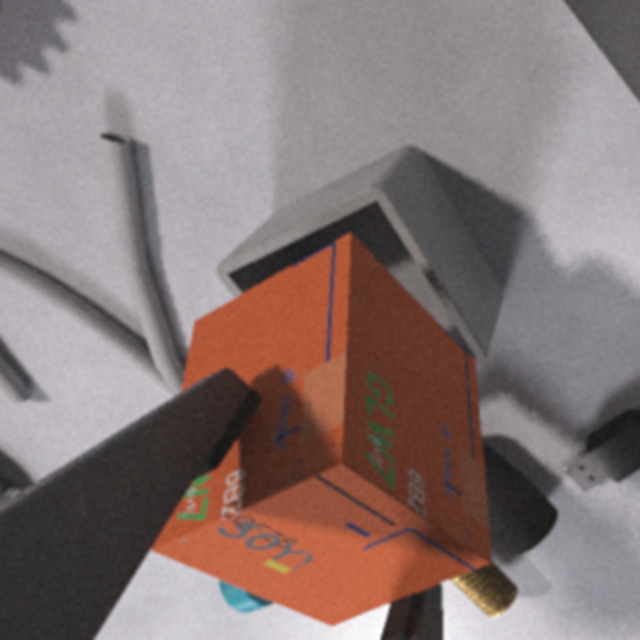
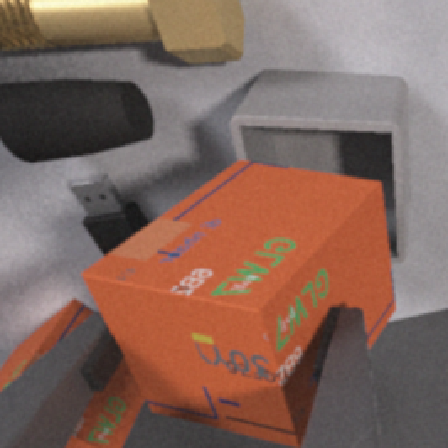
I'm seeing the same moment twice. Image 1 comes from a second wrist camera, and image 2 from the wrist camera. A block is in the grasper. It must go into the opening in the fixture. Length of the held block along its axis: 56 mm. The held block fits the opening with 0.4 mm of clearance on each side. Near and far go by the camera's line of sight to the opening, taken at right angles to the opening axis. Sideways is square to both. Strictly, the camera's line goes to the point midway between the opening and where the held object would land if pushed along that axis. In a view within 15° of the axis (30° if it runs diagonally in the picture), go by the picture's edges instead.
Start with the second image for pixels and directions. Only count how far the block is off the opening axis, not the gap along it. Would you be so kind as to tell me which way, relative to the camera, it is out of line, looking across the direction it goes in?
Away from the camera

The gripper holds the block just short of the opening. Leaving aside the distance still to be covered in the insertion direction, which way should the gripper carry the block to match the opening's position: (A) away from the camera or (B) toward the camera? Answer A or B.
B

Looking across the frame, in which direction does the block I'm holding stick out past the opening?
To the right.

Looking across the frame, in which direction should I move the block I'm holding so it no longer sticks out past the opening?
To the left.

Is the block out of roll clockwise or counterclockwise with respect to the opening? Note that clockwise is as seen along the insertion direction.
Counterclockwise

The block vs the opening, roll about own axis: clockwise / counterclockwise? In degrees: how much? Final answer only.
Counterclockwise, 3°

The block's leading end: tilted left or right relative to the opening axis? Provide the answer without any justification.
Right
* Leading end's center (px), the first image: (345, 341)
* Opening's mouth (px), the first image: (357, 318)
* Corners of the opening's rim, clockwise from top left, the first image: (226, 274), (376, 200), (477, 358), (341, 416)
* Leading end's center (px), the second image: (323, 238)
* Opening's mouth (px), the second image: (325, 197)
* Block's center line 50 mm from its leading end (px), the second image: (215, 350)
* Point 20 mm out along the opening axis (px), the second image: (315, 232)
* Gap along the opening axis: 18 mm
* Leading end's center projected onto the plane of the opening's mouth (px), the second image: (331, 206)
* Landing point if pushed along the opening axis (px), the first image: (365, 308)

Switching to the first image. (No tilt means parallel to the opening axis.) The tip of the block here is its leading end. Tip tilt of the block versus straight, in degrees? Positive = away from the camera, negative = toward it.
-9°

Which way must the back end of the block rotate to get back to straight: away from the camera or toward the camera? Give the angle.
Toward the camera, 9°

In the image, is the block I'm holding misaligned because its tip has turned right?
No
